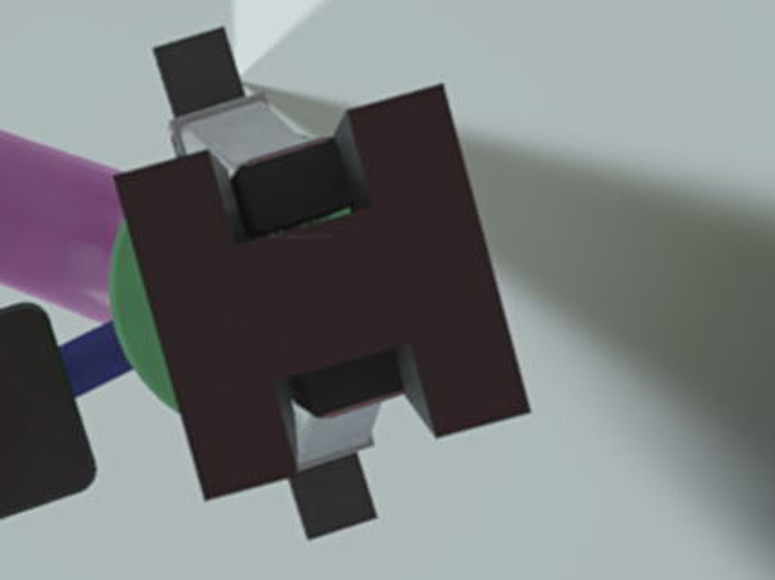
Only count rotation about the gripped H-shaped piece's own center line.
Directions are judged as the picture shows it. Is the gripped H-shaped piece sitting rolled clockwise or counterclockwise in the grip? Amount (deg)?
clockwise, 2°

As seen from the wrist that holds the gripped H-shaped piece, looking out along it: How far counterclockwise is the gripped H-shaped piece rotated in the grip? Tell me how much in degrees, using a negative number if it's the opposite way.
+2

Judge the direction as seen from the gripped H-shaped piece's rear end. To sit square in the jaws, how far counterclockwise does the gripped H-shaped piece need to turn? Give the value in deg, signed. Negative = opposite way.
-2
